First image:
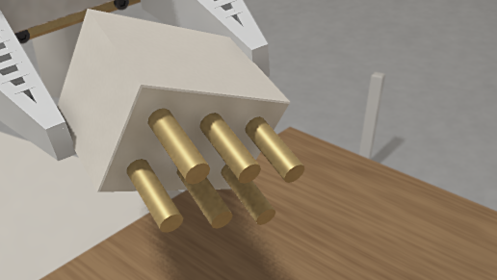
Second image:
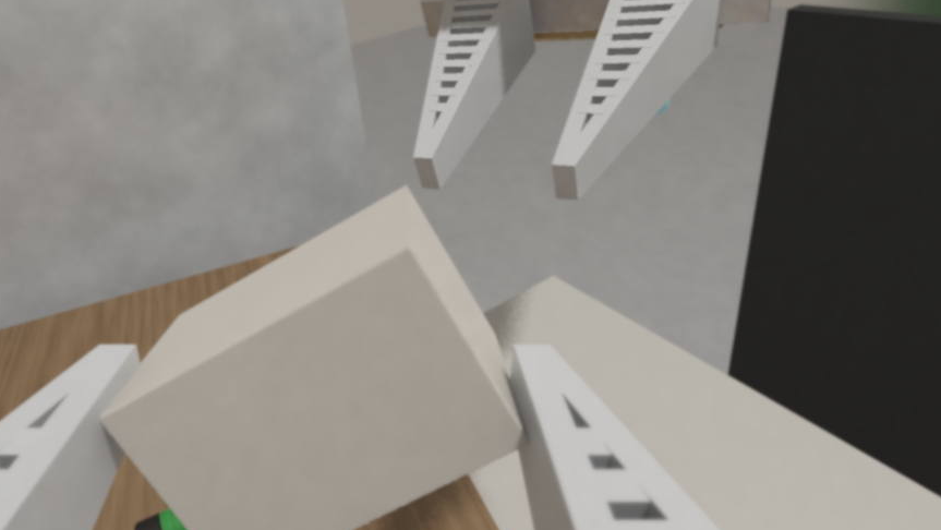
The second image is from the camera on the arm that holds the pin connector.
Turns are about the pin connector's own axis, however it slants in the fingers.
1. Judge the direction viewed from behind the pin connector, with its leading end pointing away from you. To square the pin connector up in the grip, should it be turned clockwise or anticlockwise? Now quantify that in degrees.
Clockwise, 30°

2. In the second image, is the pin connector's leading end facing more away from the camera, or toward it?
Away
